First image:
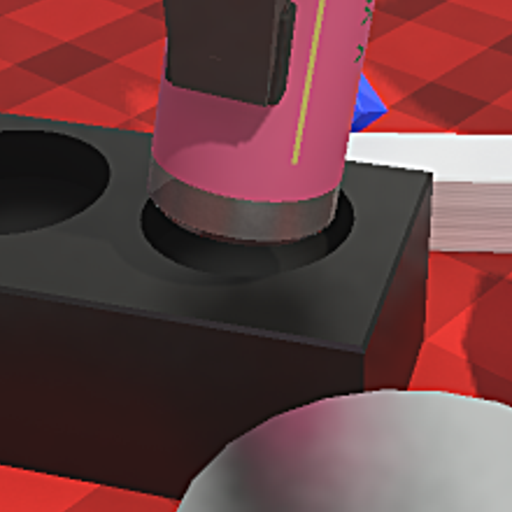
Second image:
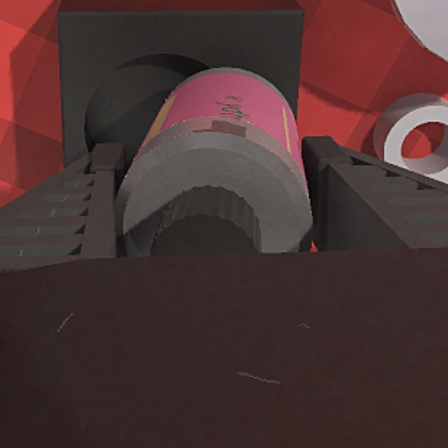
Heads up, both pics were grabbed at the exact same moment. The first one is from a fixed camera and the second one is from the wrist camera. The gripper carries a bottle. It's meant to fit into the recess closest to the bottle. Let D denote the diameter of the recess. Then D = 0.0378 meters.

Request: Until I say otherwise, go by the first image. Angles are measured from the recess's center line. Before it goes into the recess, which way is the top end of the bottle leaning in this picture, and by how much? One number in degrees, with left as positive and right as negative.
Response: -9°
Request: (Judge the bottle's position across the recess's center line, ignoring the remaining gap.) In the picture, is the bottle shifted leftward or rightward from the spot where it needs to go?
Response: It's shifted leftward.
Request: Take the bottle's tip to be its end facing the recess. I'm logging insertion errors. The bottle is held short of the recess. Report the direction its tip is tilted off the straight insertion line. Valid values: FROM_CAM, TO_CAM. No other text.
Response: TO_CAM
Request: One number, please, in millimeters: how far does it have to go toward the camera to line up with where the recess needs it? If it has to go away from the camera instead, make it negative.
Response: -14.1 mm
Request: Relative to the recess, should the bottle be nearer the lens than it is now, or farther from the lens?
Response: Farther
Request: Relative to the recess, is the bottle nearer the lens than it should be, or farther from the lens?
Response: Nearer
